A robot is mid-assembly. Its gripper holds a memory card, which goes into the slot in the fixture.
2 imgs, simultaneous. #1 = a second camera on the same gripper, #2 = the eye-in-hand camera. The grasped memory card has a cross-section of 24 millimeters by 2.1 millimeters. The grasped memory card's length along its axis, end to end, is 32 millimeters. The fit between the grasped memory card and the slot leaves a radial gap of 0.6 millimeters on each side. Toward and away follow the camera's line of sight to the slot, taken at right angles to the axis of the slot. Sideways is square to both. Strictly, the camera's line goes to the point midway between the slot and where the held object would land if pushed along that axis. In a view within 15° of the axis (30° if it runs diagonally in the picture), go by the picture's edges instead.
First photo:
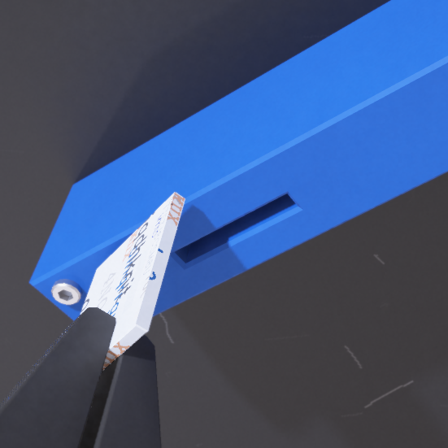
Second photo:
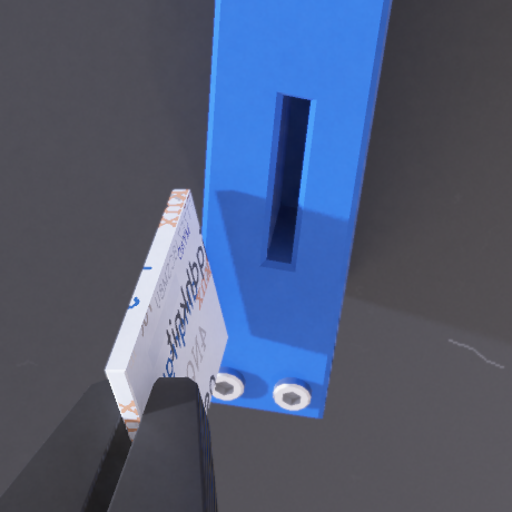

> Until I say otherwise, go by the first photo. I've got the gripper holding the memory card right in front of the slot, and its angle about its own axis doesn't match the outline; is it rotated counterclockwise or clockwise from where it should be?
It's rotated 14° counterclockwise from where it should be.
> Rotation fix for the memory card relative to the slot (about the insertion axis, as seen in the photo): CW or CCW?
CW
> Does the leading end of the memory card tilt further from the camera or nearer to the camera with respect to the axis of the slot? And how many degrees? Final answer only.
0°
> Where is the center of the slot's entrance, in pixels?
(234, 232)
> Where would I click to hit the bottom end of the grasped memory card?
(139, 234)
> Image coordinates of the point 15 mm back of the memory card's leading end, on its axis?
(120, 292)
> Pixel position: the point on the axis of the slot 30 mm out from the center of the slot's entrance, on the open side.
(208, 354)
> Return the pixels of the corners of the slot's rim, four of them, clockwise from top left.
(173, 254), (286, 195), (297, 208), (184, 265)
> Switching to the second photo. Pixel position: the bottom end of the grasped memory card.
(202, 266)
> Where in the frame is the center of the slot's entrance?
(286, 187)
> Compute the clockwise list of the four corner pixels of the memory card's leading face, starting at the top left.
(173, 189), (190, 188), (228, 335), (212, 336)
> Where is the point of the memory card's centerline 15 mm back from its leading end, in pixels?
(176, 345)
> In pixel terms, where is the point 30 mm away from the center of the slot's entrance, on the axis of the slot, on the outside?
(244, 352)
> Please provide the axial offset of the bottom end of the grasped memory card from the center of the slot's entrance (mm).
2.0
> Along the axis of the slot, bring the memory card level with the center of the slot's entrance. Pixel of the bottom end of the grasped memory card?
(205, 256)
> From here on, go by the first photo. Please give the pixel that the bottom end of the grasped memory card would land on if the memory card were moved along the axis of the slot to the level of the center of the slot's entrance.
(142, 227)
